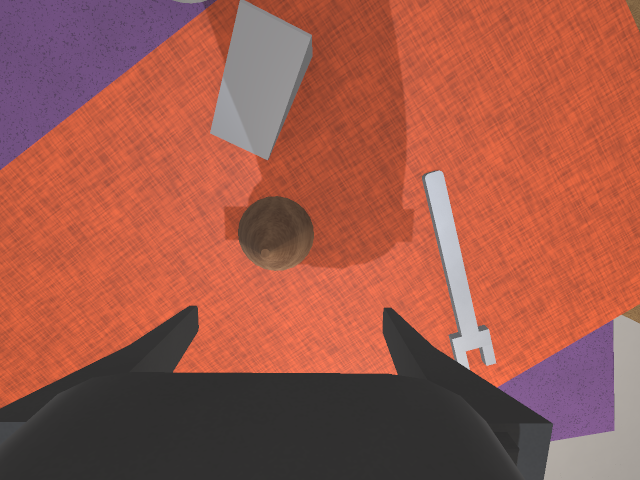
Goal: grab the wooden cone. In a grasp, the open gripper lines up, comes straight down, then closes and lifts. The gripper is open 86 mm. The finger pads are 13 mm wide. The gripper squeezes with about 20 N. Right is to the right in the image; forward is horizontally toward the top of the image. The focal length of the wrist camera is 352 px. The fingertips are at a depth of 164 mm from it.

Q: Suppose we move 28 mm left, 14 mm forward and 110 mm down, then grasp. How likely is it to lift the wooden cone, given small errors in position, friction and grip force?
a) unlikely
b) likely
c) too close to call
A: b

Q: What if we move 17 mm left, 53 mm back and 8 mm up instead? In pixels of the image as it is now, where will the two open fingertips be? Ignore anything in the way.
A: (164, 429) and (345, 430)

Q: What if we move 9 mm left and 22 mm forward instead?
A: (175, 271) and (365, 273)
